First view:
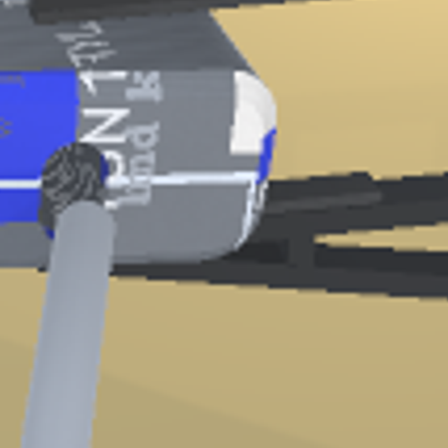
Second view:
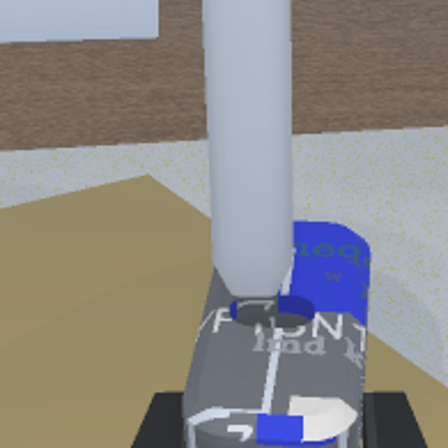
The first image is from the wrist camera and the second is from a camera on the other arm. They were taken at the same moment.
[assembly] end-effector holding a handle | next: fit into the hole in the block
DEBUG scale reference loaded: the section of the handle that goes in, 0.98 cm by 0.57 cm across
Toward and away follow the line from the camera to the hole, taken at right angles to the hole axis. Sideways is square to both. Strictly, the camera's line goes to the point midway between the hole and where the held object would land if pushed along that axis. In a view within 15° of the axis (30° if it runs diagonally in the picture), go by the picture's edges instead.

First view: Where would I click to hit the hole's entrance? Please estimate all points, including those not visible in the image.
(73, 193)

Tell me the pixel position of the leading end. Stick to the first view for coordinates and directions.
(85, 227)

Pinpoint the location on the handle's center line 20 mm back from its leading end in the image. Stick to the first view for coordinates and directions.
(71, 329)

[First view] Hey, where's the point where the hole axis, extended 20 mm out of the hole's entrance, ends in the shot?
(122, 288)

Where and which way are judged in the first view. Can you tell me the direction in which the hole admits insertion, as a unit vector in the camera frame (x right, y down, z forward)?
[-0.17, -0.61, 0.78]

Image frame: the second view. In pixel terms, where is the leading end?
(253, 292)

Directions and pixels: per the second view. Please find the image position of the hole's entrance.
(272, 310)

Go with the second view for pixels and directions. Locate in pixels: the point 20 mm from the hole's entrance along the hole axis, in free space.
(268, 168)

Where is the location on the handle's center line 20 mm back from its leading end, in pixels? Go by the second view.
(249, 126)

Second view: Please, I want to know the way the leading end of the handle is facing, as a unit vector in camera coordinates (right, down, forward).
[0.01, 0.90, 0.44]

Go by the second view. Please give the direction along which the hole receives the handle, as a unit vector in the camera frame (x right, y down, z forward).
[0.01, 0.73, 0.69]

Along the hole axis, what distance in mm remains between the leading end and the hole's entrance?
3 mm

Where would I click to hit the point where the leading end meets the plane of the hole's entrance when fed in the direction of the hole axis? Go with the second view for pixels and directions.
(254, 313)

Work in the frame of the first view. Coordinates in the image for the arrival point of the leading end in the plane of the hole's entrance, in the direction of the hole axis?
(77, 213)

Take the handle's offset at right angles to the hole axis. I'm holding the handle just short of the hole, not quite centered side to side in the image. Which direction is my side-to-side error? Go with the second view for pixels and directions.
Leftward.

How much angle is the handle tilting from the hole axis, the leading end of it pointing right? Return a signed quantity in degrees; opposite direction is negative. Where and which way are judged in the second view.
-0.5

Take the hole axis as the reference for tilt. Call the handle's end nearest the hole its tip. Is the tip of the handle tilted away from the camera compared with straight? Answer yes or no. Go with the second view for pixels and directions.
no

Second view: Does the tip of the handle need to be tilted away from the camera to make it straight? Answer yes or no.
yes
